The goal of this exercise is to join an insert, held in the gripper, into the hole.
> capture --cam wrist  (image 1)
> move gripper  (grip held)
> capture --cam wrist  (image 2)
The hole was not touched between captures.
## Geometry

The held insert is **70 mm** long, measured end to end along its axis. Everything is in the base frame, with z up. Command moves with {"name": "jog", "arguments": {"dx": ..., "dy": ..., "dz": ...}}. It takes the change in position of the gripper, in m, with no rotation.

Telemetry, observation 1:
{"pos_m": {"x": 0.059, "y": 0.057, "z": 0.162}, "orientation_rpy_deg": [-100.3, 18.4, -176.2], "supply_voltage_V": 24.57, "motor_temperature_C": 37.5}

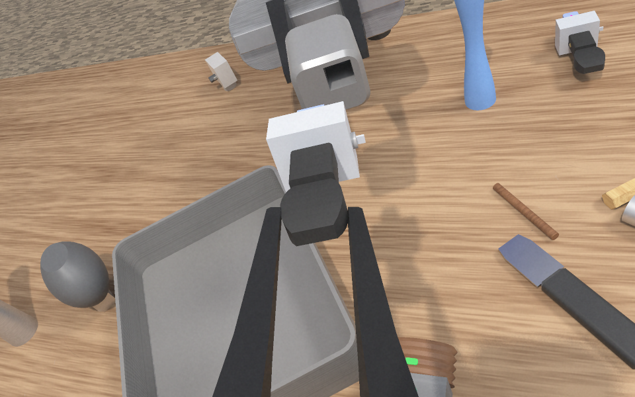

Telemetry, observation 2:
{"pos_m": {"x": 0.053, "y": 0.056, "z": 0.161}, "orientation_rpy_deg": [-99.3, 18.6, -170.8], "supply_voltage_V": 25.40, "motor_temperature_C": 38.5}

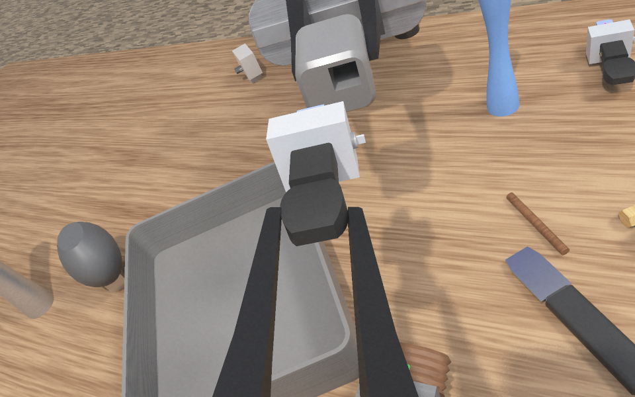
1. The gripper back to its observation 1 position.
{"name": "jog", "arguments": {"dx": 0.006, "dy": 0.001, "dz": 0.001}}
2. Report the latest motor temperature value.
38.5 C
